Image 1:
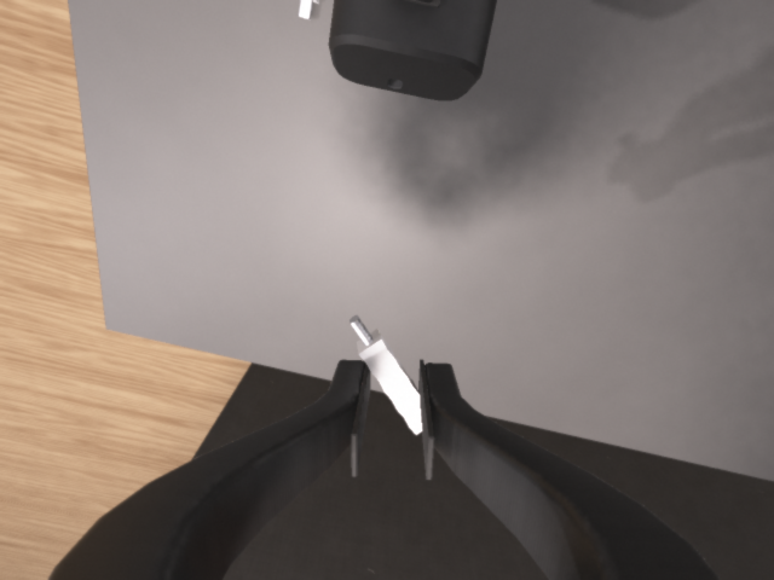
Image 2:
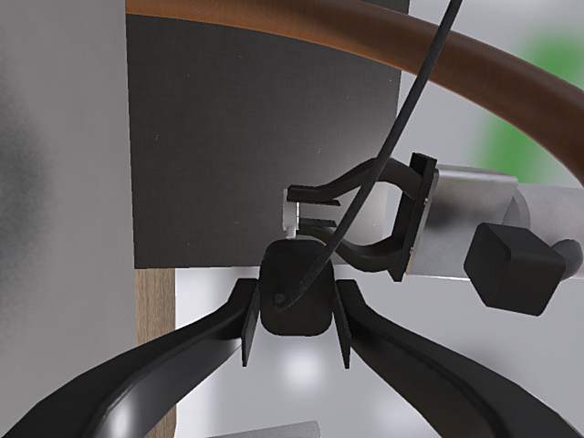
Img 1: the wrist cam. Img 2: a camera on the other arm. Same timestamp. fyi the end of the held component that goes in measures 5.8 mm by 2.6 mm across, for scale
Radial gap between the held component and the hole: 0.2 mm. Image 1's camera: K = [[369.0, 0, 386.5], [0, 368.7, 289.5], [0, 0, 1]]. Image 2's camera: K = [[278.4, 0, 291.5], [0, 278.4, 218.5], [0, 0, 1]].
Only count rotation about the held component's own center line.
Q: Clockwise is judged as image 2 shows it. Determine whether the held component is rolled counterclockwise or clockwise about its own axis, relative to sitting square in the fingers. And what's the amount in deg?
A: counterclockwise, 11°

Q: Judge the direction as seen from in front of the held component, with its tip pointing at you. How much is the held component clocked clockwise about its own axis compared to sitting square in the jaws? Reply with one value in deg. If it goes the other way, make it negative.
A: -11

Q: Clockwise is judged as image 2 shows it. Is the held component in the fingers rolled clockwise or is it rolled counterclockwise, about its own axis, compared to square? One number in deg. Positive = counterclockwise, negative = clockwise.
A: 11
